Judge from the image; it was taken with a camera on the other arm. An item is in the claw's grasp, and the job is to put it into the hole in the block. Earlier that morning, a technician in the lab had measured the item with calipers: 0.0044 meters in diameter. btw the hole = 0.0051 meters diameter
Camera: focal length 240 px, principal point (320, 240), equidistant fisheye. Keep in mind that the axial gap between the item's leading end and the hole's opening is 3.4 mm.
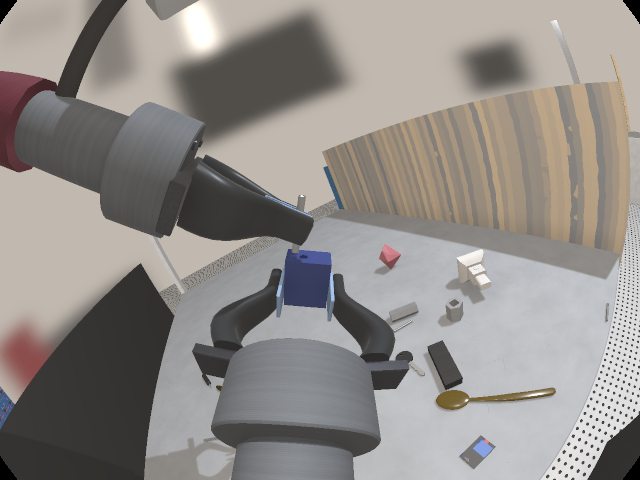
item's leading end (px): (295, 252)
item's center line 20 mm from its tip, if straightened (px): (296, 222)
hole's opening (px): (303, 256)
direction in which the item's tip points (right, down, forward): [-0.14, 0.94, 0.30]
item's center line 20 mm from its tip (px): (298, 221)
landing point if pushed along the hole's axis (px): (294, 257)
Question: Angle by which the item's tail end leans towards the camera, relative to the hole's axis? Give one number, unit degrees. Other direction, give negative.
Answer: -5.7
